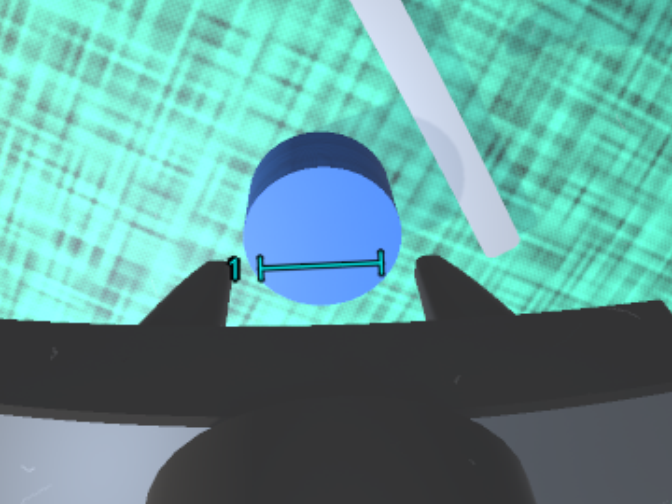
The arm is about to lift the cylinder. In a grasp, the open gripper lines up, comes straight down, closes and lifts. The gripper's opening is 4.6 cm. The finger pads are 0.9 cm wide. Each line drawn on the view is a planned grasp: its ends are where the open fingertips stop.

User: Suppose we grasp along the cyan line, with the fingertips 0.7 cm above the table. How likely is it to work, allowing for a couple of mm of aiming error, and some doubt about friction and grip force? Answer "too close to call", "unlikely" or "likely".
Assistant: unlikely
